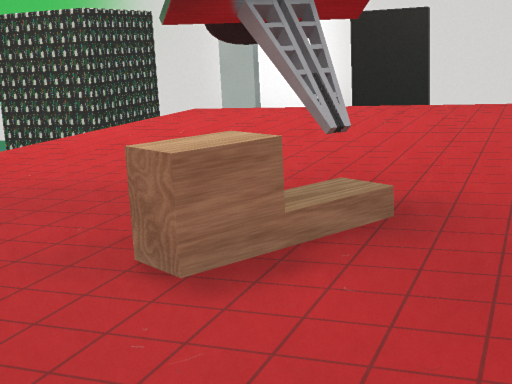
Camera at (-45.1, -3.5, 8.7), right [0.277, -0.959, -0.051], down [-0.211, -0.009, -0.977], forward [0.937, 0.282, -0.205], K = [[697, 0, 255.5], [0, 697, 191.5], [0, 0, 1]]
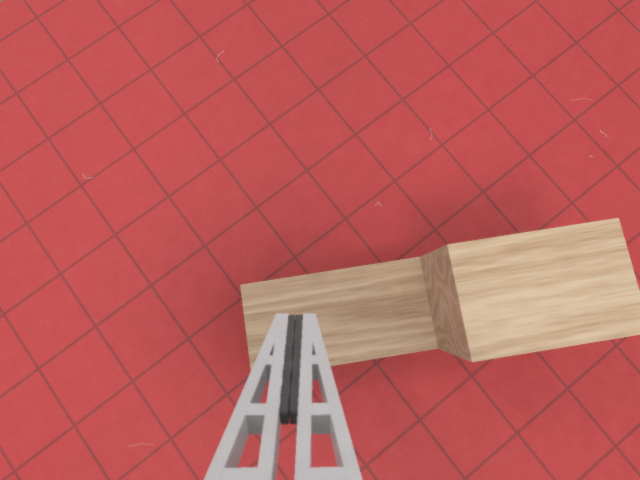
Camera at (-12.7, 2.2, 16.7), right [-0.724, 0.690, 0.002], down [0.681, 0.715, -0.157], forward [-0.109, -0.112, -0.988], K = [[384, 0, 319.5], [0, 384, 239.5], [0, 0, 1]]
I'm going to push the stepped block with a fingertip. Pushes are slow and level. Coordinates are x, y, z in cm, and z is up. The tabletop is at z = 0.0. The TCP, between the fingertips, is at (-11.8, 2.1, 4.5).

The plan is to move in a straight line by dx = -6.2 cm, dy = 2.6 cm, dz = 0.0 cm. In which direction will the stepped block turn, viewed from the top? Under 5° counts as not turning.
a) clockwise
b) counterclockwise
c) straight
a

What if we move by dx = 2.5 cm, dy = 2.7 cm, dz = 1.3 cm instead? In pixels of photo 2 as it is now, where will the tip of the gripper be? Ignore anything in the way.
(293, 461)

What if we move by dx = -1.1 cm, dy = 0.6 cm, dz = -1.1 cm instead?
(332, 307)
